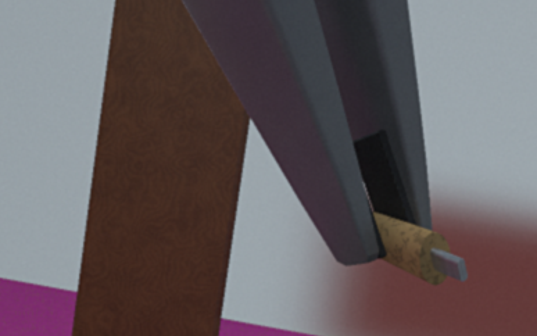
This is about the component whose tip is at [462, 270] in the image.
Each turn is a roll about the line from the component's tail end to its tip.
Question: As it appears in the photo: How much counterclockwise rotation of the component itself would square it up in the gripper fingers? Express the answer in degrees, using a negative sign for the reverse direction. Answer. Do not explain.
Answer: -11

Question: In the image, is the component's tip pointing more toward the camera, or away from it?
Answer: Toward

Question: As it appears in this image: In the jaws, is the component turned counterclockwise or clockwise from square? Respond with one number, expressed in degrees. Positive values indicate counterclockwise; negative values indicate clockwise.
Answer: 11
